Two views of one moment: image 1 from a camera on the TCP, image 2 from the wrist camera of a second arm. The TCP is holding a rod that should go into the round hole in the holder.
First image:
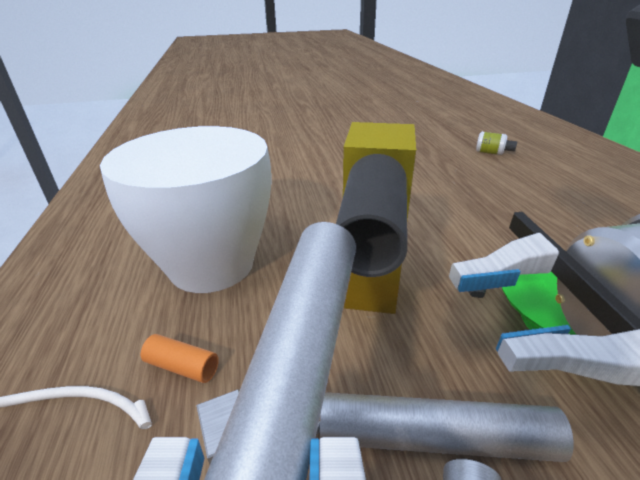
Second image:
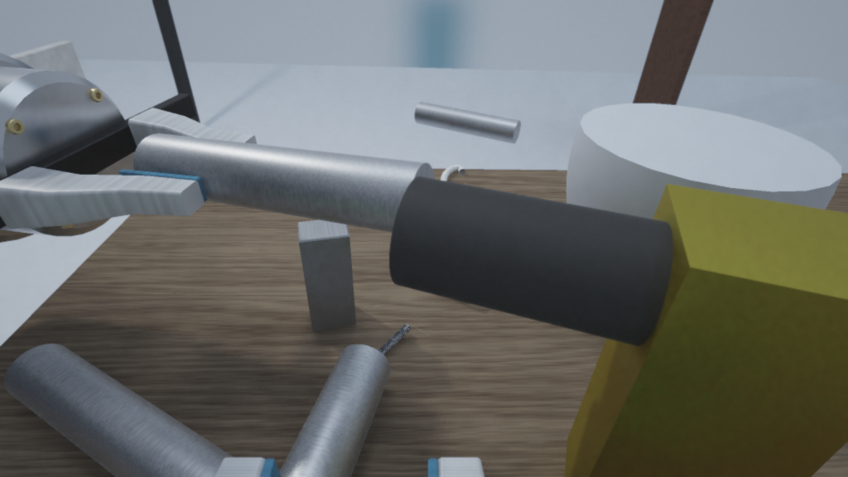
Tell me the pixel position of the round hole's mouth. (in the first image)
(368, 247)

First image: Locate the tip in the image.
(327, 245)

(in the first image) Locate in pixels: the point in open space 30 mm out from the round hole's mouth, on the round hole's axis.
(362, 299)

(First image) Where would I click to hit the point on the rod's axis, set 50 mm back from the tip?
(295, 351)

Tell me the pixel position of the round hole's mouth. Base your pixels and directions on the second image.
(410, 231)

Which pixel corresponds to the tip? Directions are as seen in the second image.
(422, 200)

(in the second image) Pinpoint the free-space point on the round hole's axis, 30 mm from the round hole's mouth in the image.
(312, 209)

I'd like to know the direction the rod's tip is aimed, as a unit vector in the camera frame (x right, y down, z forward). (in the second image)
[0.93, 0.16, -0.32]

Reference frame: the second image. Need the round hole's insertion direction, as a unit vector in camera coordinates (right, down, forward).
[0.95, 0.21, -0.25]

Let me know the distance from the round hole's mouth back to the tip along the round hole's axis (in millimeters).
2.0 mm

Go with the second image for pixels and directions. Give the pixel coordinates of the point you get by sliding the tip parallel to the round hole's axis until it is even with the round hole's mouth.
(429, 201)

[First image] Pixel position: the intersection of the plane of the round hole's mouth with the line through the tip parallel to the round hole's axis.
(328, 242)

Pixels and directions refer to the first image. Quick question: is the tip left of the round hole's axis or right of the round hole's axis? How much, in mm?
left, 15.8 mm

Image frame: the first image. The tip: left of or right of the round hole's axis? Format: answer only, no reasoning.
left

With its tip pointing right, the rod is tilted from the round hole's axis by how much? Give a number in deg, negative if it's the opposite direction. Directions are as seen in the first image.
1

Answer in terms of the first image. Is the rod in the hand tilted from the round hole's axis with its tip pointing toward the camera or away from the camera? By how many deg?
toward, 5°
